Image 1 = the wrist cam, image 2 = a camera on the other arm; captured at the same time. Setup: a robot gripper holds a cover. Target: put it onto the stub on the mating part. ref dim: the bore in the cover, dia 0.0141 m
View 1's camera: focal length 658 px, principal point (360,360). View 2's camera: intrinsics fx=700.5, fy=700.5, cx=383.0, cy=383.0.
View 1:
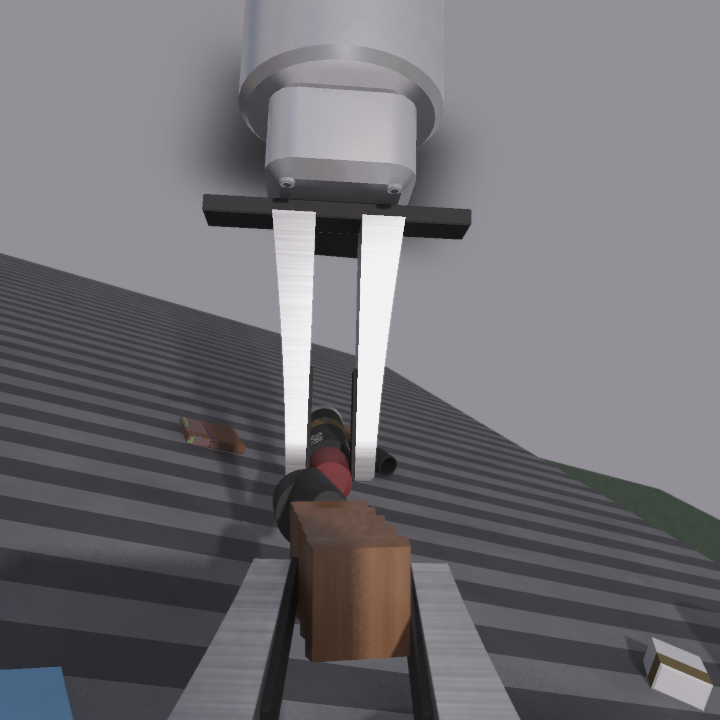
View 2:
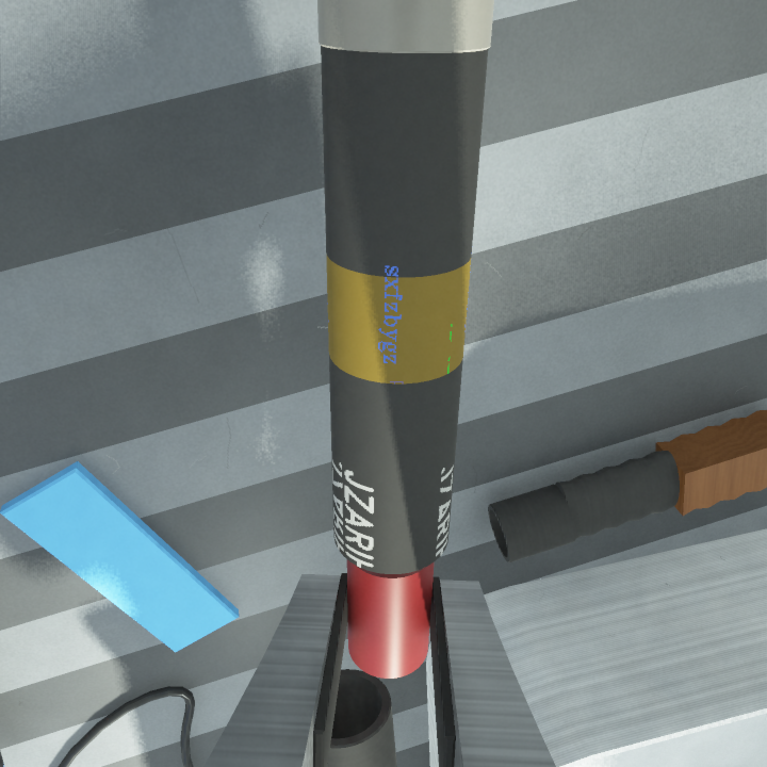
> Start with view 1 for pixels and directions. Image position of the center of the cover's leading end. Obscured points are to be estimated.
(304,500)

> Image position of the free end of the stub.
(330,485)

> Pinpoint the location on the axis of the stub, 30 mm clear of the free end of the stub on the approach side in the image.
(334,518)

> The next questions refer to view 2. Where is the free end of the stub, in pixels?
(387,652)

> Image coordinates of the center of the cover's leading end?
(341,704)

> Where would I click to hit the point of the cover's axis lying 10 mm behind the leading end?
(347,746)

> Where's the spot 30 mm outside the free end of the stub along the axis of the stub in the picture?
(385,761)

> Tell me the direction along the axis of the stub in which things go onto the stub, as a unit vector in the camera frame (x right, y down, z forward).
[0.02, -0.87, -0.50]

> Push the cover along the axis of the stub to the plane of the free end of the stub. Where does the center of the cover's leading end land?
(340,648)

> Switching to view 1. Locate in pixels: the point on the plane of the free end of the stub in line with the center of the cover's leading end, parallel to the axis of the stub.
(304,485)

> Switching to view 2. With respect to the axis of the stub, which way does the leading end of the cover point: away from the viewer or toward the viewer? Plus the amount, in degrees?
away, 9°

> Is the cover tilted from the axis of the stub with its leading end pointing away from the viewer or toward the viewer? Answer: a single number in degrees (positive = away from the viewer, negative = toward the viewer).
9

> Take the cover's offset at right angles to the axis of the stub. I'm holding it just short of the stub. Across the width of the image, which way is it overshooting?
To the left.

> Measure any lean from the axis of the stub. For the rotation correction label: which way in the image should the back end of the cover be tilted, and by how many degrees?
Left, 5°

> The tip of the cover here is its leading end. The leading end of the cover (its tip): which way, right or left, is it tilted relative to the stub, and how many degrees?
Left, 5°

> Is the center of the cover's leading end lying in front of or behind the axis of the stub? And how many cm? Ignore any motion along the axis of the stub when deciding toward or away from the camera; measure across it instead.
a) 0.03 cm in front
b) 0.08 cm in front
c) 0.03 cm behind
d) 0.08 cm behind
d

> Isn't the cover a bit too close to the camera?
No
